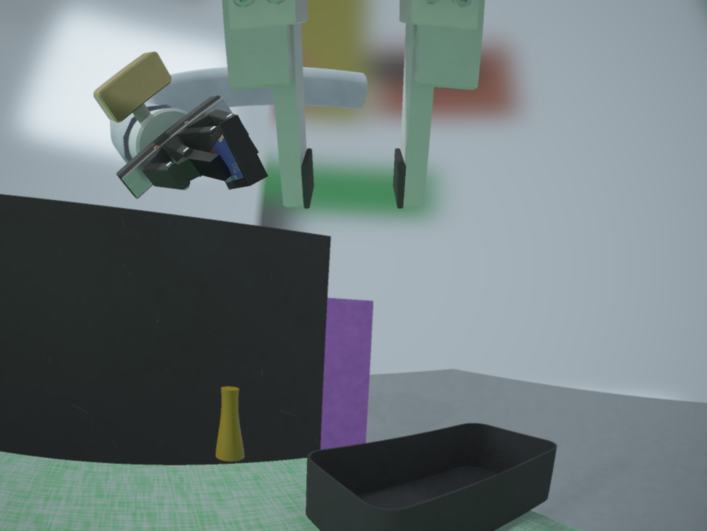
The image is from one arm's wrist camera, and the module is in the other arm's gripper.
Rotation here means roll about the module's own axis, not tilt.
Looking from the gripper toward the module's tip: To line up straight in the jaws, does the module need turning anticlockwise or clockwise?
clockwise
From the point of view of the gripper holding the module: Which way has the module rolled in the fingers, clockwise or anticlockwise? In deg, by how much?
12 deg anticlockwise
